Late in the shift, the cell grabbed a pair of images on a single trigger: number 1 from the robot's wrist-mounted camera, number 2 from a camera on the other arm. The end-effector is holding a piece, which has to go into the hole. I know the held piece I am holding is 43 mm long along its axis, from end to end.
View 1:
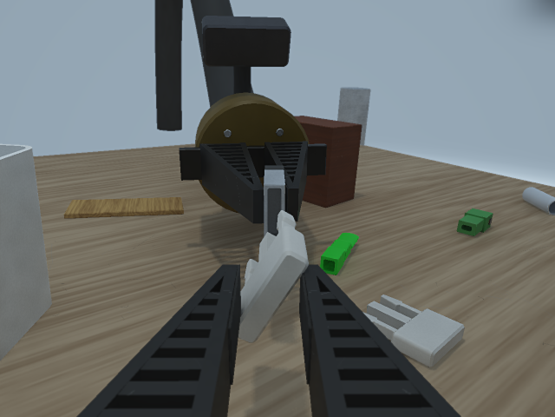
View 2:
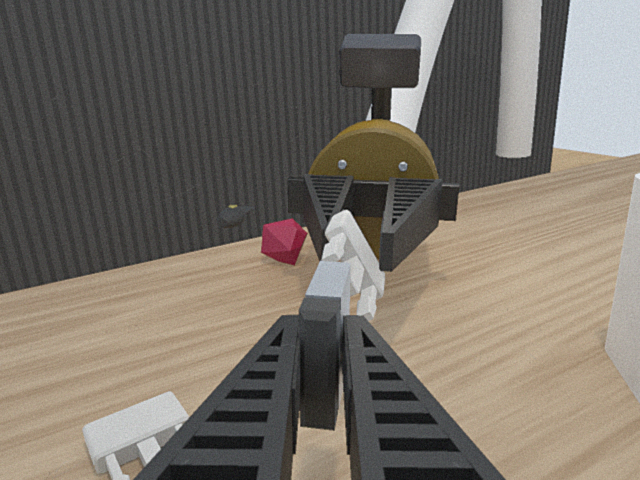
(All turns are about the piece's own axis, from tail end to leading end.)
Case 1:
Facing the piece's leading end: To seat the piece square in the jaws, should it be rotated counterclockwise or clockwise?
clockwise

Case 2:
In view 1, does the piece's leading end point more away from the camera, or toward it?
away
